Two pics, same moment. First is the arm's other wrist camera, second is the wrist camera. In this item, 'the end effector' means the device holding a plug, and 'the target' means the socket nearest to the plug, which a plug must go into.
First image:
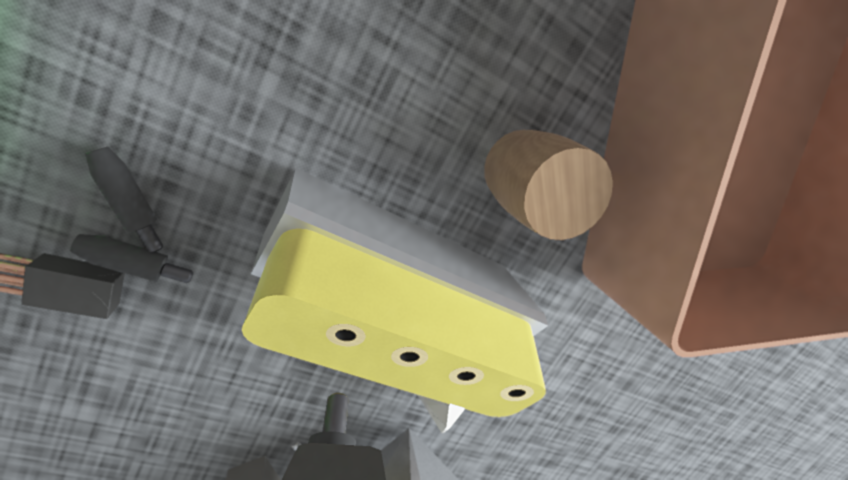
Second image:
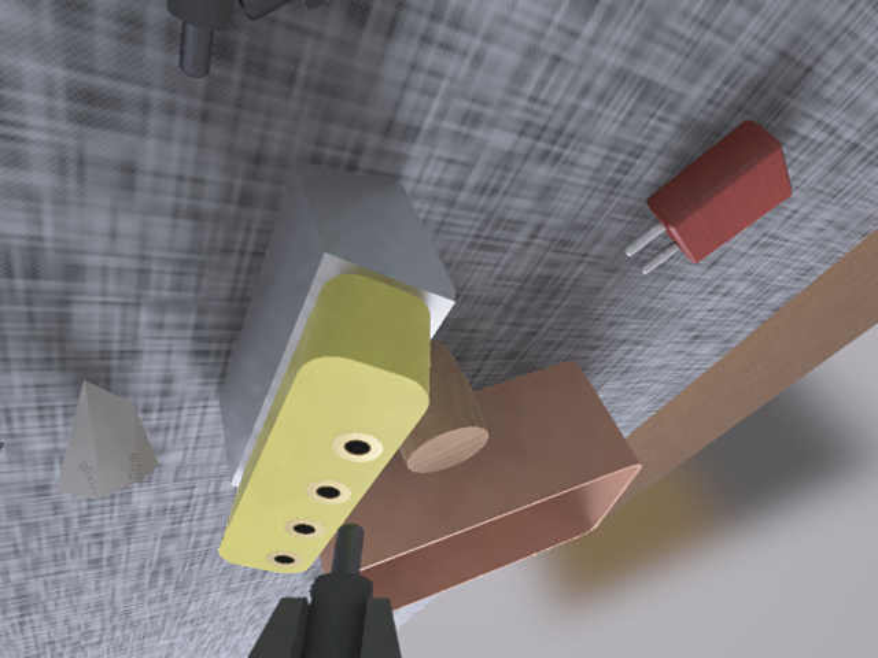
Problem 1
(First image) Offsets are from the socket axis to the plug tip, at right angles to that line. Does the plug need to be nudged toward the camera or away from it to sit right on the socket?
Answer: Away from it
